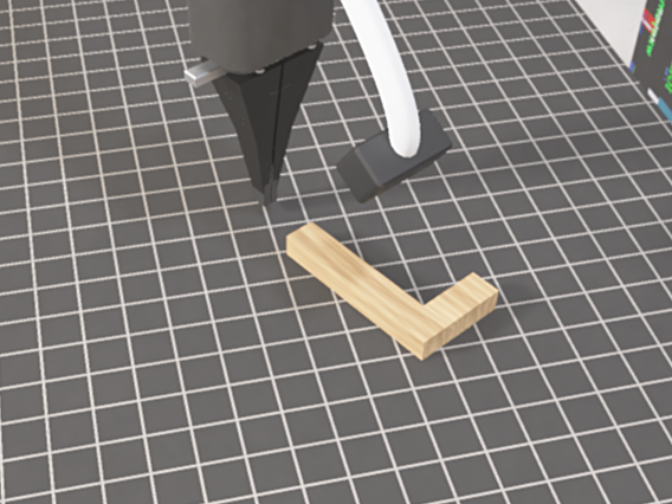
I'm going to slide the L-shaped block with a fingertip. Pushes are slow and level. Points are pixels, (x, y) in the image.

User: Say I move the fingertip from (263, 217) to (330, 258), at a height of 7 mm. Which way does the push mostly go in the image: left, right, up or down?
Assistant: right

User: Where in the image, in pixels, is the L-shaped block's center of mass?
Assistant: (389, 293)

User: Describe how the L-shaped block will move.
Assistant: It slides along with almost no turn.
